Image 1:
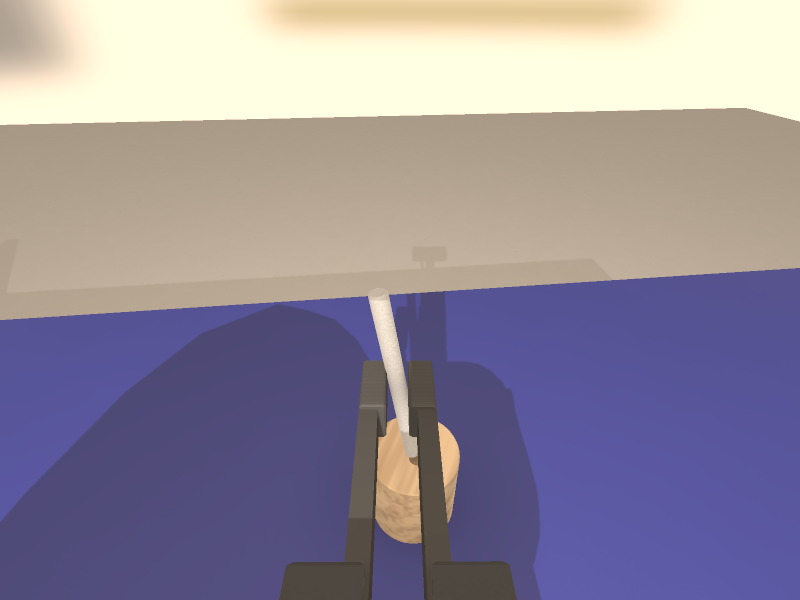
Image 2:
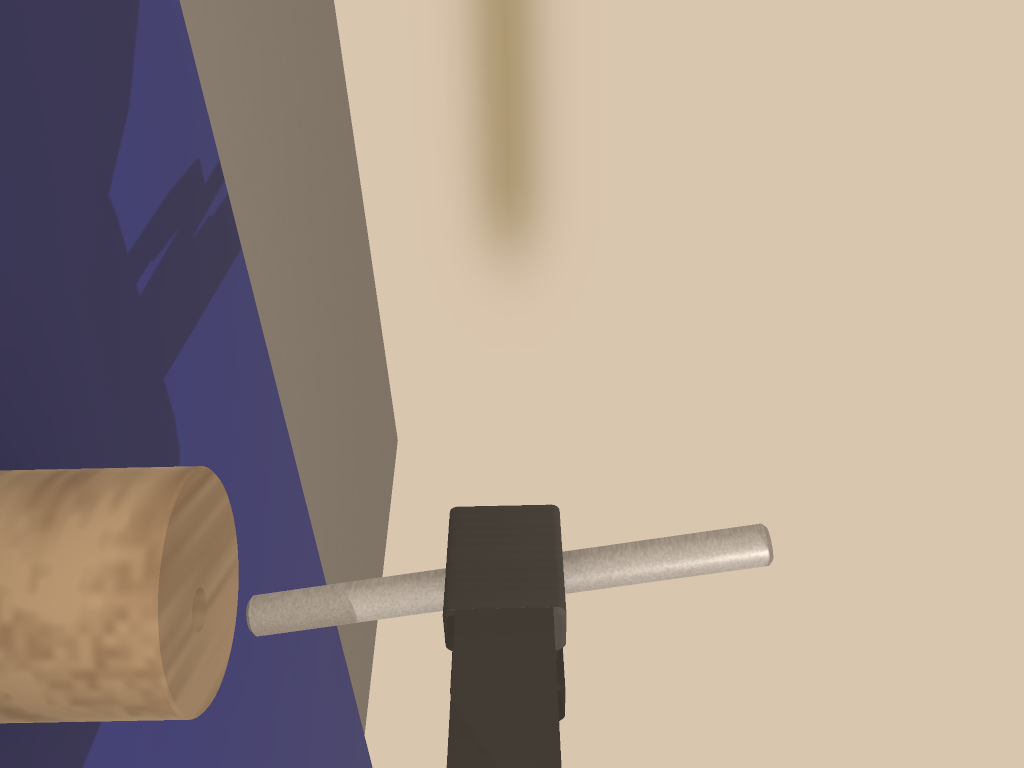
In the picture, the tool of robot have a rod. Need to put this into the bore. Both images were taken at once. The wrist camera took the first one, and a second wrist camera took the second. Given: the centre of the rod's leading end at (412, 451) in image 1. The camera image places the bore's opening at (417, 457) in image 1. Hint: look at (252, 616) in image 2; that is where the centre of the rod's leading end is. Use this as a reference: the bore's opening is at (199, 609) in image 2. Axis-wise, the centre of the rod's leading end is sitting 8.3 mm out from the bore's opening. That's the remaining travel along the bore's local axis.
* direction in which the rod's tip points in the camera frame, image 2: [-0.98, 0.16, 0.08]
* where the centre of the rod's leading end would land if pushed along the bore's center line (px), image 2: (190, 617)
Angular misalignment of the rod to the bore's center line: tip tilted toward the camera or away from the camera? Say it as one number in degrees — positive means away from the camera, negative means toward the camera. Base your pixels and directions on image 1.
0
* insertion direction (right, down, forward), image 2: [-1.00, 0.02, 0.01]
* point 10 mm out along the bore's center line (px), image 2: (272, 608)
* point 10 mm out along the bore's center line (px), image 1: (417, 441)
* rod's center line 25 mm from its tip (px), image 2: (435, 590)
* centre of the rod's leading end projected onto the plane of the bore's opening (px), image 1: (412, 465)
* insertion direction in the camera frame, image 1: [0.00, 0.81, 0.58]
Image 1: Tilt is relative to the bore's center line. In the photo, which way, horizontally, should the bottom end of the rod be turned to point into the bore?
Left
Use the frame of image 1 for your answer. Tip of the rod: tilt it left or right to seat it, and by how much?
Left by 9°
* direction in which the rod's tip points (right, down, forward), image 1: [0.15, 0.81, 0.56]
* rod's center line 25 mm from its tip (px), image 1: (402, 404)
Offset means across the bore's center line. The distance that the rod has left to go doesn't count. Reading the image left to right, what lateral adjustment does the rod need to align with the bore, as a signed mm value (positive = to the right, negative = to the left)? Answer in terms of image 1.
+2 mm
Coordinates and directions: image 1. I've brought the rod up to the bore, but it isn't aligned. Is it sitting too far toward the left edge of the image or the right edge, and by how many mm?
The left edge, 2 mm
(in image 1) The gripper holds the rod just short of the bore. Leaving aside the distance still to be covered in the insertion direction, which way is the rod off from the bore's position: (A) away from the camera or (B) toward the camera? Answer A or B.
B
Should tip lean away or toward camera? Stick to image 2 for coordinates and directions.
toward
